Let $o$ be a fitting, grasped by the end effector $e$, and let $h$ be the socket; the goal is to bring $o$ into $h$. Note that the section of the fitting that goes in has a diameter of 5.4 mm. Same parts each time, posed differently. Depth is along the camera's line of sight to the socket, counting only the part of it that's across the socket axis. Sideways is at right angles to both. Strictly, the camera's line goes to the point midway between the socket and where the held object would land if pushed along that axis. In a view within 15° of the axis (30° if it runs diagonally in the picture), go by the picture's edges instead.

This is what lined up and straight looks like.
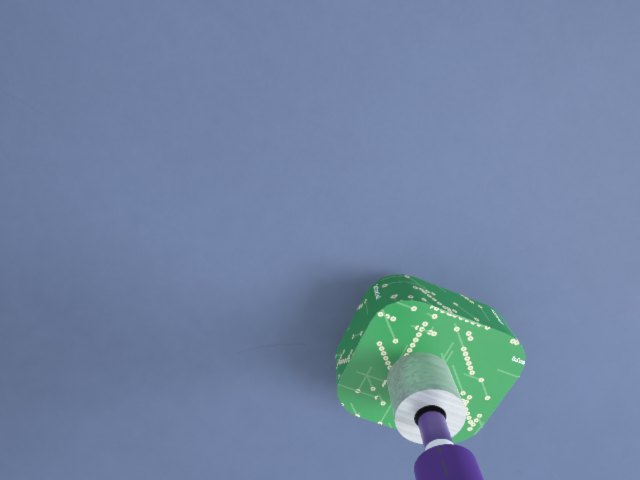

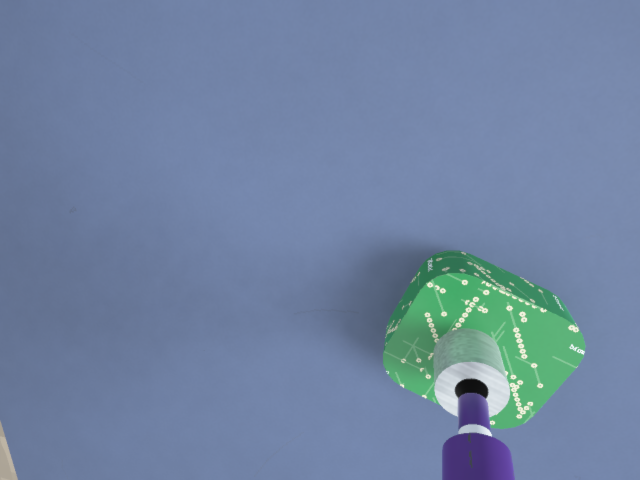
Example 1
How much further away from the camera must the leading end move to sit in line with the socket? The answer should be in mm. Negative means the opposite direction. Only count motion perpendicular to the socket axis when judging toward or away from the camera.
1.3
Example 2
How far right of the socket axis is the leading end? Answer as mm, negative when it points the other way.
-0.1
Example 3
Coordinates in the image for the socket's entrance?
(471, 391)
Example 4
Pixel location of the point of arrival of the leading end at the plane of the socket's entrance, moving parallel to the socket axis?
(470, 386)
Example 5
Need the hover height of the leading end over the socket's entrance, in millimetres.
4.5 mm

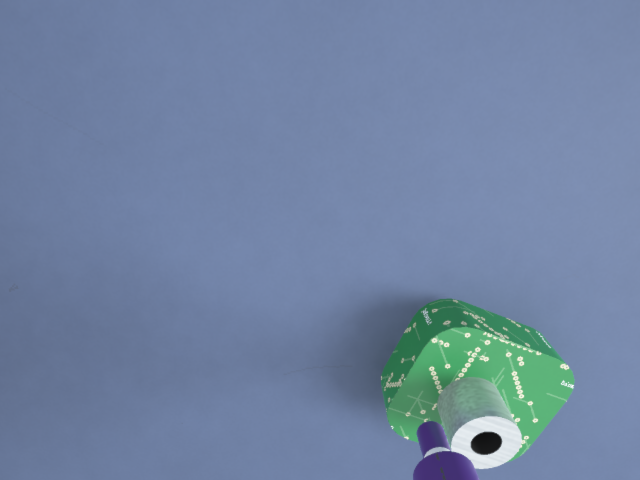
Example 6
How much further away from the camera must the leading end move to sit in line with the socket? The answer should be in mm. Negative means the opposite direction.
7.4
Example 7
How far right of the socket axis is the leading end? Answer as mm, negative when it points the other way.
-9.6
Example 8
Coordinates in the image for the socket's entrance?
(486, 443)
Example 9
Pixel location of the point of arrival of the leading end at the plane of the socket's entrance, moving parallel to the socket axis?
(429, 430)
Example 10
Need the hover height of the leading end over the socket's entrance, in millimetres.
0.3 mm

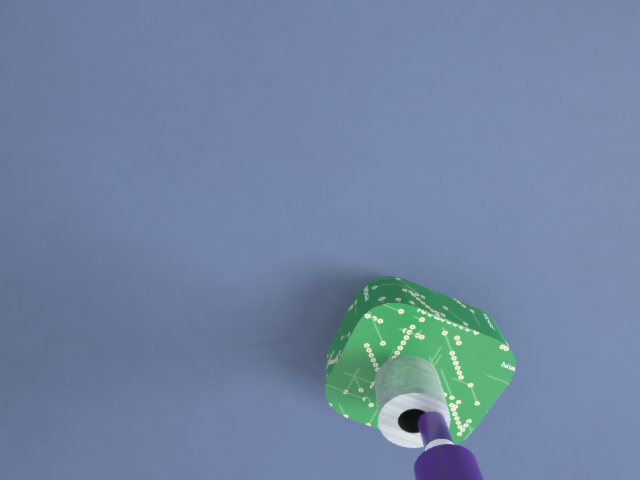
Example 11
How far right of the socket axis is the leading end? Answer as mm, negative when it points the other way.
3.3
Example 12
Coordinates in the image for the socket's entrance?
(414, 421)
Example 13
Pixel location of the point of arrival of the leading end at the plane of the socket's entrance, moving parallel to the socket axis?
(431, 420)
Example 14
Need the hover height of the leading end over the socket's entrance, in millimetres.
0.3 mm

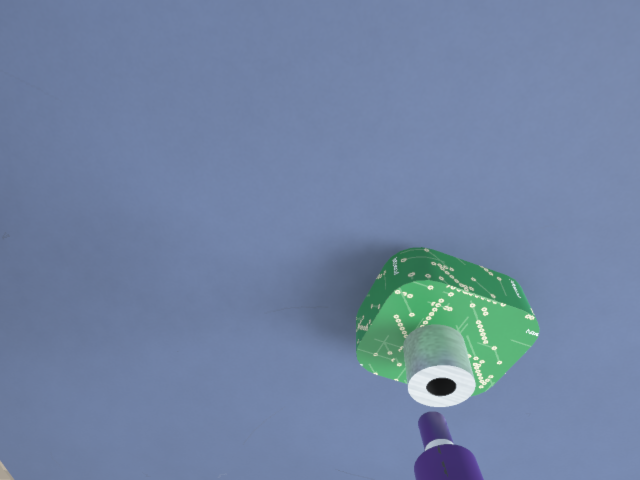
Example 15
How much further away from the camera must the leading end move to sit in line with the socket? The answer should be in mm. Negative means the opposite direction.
1.7
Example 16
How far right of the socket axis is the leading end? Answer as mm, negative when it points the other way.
-3.1
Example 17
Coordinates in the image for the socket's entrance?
(441, 387)
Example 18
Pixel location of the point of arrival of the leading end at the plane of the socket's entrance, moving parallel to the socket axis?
(425, 383)
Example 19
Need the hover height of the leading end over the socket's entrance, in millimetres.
8.8 mm
